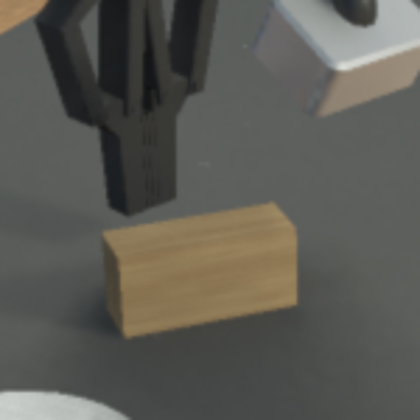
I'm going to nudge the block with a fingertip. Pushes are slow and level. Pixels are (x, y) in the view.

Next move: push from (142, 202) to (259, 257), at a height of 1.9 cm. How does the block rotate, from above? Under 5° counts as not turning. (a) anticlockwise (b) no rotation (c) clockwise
c
